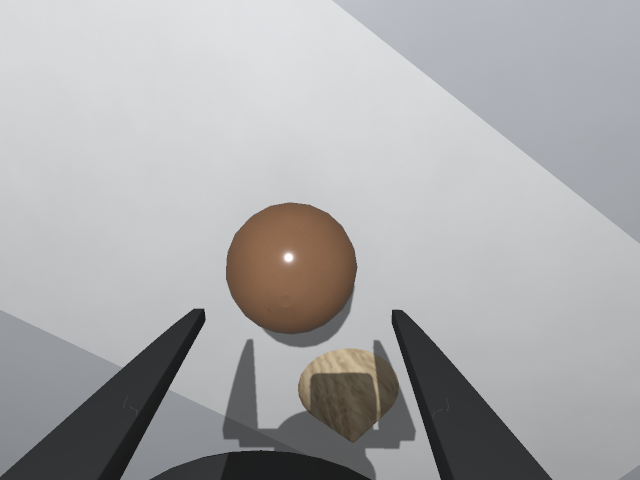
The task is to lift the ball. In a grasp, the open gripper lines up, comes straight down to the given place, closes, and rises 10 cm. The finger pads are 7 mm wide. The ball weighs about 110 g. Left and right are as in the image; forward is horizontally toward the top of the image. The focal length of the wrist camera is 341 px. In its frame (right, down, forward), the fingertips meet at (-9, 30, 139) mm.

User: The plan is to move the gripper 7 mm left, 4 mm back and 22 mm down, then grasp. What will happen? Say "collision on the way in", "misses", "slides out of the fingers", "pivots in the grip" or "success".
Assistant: slides out of the fingers

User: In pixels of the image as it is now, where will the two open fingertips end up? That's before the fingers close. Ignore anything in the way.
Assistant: (205, 294) and (367, 295)

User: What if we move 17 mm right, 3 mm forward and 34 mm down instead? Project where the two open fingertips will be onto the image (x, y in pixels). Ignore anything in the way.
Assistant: (260, 271) and (413, 272)

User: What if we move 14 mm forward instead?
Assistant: (201, 283) and (395, 284)
